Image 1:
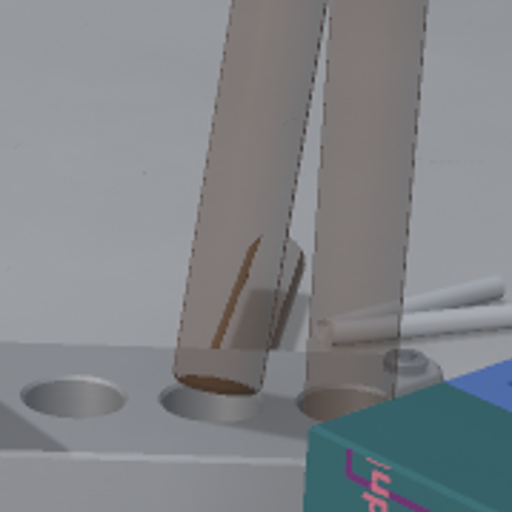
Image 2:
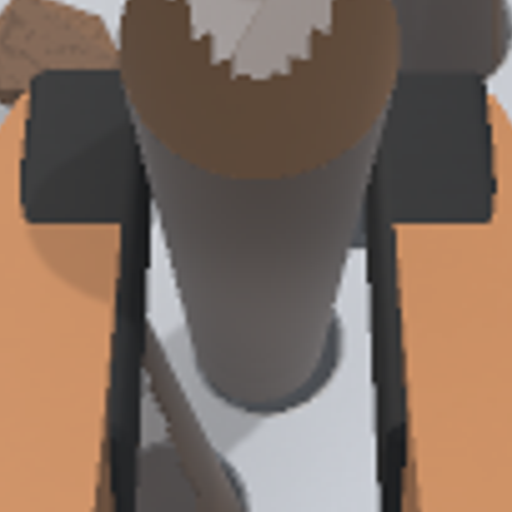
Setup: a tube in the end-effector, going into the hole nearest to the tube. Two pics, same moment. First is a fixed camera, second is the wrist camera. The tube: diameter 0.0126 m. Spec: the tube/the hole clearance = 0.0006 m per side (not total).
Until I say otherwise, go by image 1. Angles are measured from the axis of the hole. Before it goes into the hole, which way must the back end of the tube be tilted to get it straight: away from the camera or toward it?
The back end must be tilted 12° toward the camera.
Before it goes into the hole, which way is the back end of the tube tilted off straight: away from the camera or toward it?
The back end is tilted 12° away from the camera.
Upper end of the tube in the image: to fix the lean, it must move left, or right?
left
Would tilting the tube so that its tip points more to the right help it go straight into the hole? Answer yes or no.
yes
